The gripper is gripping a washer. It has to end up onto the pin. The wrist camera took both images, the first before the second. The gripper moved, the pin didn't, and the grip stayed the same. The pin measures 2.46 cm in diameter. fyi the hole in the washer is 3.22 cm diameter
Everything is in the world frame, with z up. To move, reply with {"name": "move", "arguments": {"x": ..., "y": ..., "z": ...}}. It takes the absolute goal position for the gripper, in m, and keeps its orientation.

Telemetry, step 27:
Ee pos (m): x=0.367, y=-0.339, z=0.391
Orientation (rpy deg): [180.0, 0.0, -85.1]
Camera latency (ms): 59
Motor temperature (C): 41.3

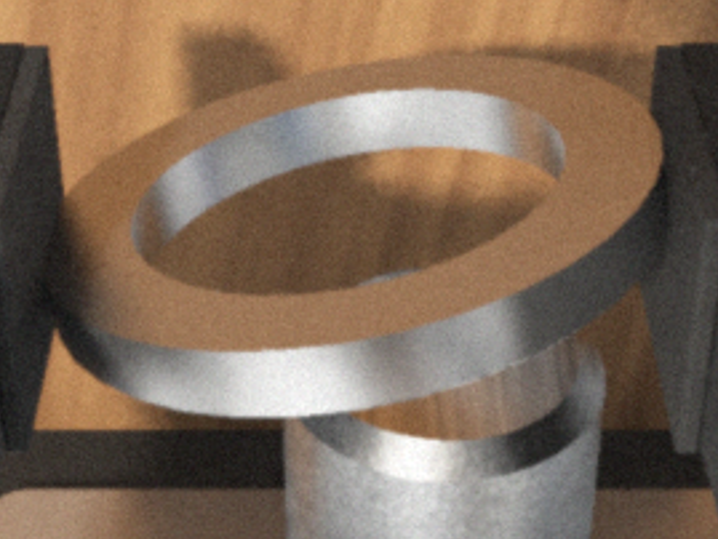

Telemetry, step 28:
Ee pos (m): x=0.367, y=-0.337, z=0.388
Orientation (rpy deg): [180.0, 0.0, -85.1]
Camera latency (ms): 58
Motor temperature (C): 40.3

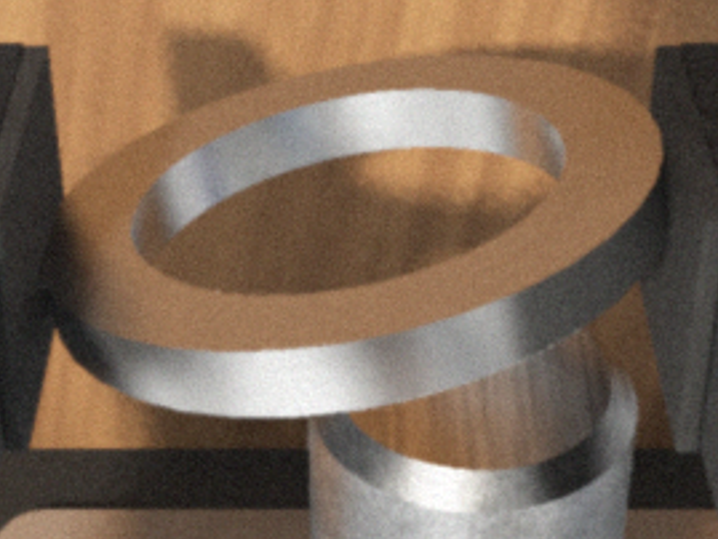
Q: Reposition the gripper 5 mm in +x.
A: {"name": "move", "arguments": {"x": 0.372, "y": -0.337, "z": 0.388}}
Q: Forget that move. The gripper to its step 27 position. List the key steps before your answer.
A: Now at x=0.367, y=-0.337, z=0.388
Move by x=0.000, y=-0.002, z=0.003
x: 0.367 + 0.000 = 0.367
y: -0.337 - 0.002 = -0.339
z: 0.388 + 0.003 = 0.391
Final answer: {"name": "move", "arguments": {"x": 0.367, "y": -0.339, "z": 0.391}}
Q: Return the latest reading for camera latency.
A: 58 ms
